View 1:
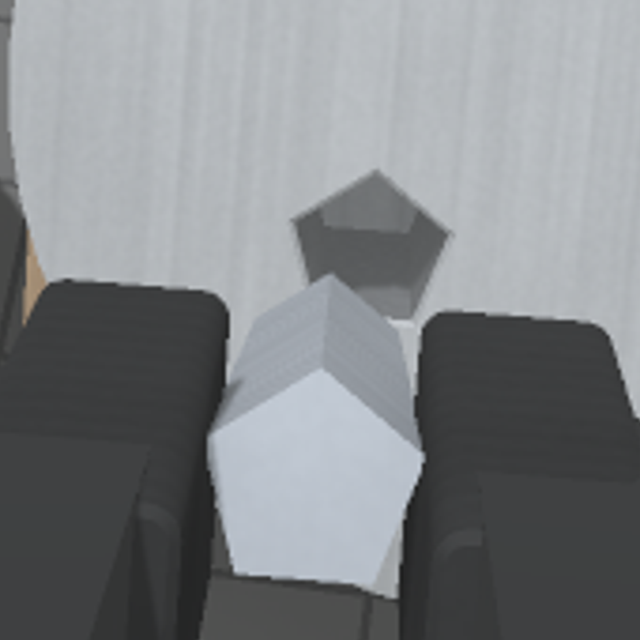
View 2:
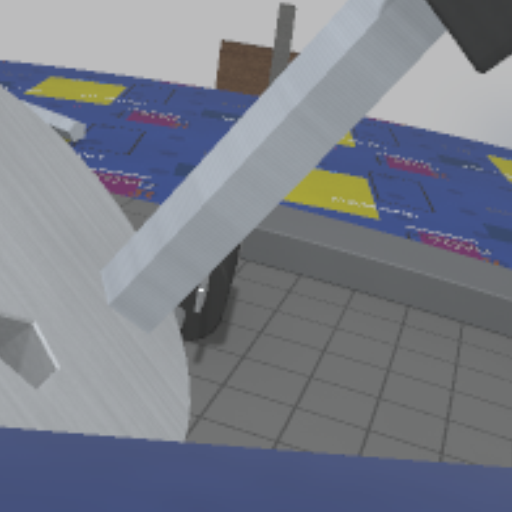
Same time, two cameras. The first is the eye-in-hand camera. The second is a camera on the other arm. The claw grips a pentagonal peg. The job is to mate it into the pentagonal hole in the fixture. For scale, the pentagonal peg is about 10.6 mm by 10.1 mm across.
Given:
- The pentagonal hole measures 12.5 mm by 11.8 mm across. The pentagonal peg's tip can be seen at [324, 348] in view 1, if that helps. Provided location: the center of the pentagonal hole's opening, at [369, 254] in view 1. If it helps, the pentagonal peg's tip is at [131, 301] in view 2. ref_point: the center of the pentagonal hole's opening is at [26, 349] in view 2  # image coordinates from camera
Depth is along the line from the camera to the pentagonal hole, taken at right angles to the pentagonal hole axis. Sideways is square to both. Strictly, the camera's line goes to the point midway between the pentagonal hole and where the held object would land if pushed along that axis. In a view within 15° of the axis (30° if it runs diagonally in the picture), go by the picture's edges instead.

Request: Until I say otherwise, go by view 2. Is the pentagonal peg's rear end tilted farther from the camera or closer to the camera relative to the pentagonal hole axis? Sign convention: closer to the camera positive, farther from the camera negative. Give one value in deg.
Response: 1
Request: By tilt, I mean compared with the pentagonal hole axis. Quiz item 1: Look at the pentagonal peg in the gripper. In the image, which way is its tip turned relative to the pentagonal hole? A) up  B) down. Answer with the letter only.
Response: B
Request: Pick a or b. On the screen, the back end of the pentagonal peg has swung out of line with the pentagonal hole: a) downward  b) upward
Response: b
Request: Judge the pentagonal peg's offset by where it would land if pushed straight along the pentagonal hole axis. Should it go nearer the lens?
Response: No
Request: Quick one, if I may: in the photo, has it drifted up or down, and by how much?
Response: Down, 3 mm
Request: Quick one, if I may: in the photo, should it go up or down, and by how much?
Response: Up, 3 mm
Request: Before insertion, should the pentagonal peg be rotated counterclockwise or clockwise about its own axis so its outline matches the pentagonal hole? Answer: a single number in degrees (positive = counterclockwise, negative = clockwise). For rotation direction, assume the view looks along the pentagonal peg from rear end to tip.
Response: 0
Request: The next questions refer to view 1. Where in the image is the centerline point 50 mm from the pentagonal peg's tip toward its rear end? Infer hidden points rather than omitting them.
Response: [317, 427]
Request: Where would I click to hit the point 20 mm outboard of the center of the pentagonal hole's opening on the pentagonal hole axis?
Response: [368, 315]
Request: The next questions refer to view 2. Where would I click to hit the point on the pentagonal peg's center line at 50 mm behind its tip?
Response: [400, 17]
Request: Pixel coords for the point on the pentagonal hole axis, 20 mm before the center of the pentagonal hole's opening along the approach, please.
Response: [127, 276]
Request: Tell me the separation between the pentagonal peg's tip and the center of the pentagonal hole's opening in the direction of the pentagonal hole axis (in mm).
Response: 20 mm
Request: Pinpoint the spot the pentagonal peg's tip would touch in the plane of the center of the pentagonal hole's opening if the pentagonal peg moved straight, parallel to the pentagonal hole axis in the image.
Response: [29, 372]
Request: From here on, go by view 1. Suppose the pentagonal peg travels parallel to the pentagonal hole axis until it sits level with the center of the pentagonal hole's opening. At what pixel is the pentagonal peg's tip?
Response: [329, 284]
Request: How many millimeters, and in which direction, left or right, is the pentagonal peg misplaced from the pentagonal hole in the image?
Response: 3 mm, left
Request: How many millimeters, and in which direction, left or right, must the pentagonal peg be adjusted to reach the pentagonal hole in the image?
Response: 3 mm, right
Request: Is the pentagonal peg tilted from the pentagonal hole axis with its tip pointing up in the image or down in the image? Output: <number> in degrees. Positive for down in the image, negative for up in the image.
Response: 10
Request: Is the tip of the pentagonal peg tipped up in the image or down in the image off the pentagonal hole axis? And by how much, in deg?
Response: Down, 10°
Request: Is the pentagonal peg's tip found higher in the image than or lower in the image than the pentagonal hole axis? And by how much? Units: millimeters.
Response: Lower, 3 mm
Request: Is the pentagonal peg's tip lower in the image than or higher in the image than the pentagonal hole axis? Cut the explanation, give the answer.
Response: Lower
